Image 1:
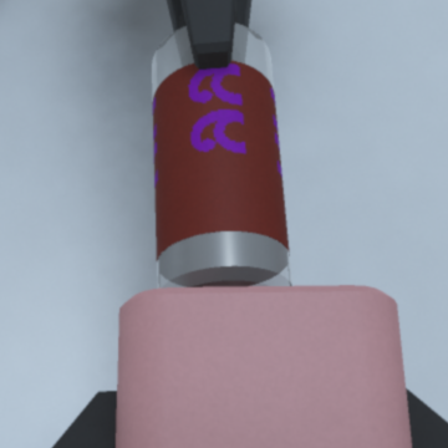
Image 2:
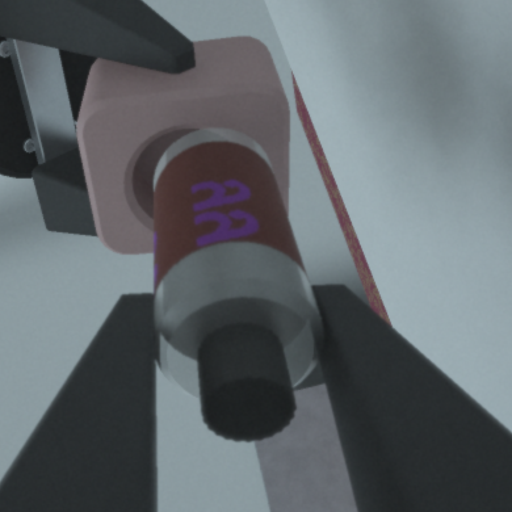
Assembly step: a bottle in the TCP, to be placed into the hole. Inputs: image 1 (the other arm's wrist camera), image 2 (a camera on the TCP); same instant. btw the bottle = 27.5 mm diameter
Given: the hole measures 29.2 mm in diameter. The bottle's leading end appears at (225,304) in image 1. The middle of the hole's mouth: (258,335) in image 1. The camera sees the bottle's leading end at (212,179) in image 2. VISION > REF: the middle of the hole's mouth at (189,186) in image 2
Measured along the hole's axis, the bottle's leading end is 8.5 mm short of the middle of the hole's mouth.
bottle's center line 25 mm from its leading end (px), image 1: (219,196)
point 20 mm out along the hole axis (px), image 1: (254,239)
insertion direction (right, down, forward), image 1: [0.01, 0.96, -0.27]
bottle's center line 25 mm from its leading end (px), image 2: (221,236)
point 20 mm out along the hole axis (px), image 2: (192,230)
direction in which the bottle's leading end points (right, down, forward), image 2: [0.01, -0.60, 0.80]
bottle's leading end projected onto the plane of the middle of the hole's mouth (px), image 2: (210,162)
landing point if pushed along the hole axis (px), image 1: (226,344)

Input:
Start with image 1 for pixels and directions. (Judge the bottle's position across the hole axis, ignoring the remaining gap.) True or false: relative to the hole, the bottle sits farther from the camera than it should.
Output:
True

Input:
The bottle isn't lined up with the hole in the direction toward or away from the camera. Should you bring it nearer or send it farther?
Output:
Nearer

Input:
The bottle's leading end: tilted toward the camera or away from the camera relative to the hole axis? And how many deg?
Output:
toward, 1°

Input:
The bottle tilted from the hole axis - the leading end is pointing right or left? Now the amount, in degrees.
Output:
right, 2°

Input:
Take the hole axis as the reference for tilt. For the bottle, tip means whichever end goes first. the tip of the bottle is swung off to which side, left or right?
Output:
right

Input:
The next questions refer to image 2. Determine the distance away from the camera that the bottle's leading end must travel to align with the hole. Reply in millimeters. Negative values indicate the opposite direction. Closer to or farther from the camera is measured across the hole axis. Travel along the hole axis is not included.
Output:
+5.9

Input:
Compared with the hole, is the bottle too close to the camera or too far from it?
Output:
Too close
